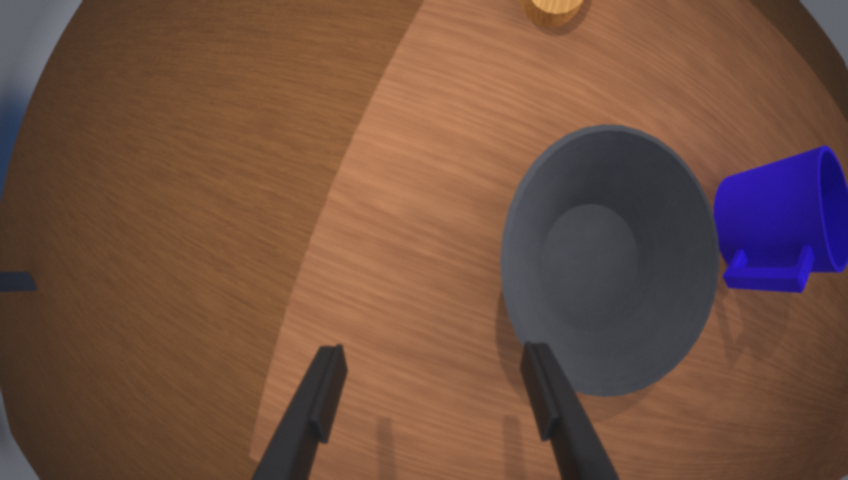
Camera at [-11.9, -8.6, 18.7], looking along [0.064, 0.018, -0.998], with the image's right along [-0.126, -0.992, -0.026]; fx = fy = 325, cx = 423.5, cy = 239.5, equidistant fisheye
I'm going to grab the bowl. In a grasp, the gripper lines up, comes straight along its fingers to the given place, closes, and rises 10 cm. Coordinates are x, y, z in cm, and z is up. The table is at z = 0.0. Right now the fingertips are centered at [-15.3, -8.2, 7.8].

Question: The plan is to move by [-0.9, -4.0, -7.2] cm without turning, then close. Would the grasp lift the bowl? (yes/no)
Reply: no

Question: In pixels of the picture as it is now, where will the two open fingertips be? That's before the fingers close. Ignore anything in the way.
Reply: [450, 328] and [554, 322]

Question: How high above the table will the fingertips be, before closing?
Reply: 0.6 cm

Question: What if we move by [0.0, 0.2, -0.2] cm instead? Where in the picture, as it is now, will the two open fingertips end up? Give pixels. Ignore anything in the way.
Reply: [341, 357] and [513, 355]

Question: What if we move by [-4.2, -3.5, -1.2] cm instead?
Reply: [454, 433] and [593, 417]

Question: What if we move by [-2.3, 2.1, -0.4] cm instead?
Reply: [309, 410] and [468, 416]

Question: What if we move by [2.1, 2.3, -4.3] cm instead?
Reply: [317, 293] and [445, 294]
